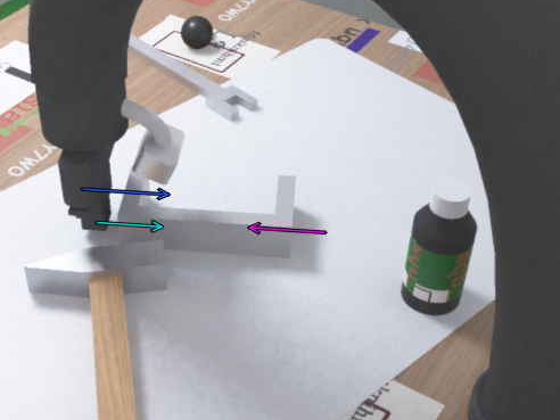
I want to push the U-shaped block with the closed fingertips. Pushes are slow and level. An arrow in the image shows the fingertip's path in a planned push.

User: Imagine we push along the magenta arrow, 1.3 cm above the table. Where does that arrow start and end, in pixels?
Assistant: From (325, 232) to (249, 227)

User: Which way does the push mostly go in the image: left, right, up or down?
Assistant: left

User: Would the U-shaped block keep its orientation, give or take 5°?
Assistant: Yes
